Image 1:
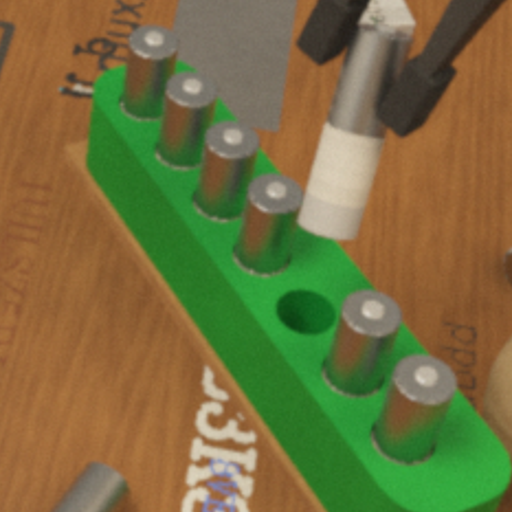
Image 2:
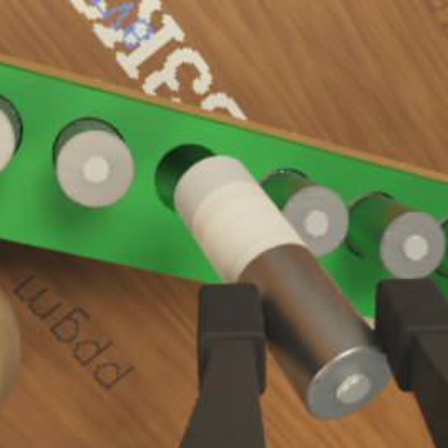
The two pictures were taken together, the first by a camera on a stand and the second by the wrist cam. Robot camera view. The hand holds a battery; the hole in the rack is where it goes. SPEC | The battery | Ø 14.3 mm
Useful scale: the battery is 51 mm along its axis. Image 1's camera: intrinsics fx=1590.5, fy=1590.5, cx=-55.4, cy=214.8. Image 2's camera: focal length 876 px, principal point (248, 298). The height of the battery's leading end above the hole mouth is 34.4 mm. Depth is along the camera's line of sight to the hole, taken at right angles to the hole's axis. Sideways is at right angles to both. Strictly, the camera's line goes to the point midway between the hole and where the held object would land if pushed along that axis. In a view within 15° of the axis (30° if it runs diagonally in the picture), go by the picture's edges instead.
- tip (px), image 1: (326, 229)
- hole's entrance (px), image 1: (305, 312)
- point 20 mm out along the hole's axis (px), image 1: (319, 260)
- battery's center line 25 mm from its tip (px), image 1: (354, 132)
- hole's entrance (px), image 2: (190, 180)
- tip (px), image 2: (211, 189)
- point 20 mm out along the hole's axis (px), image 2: (205, 194)
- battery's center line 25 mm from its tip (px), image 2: (273, 276)
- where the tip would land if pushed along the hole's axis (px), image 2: (183, 166)
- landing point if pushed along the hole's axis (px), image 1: (302, 320)
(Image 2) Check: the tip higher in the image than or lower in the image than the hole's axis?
higher
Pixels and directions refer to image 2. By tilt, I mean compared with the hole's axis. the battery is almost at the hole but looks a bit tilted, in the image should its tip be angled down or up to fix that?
its tip should be angled down.
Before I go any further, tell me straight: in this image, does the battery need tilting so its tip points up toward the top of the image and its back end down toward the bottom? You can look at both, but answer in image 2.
No
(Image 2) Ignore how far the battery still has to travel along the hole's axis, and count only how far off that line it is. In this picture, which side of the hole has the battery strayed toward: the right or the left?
It has strayed toward the left.
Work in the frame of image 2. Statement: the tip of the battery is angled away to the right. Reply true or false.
false
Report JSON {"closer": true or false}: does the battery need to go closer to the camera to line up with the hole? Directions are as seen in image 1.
{"closer": false}
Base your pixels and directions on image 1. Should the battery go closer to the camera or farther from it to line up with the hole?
Farther
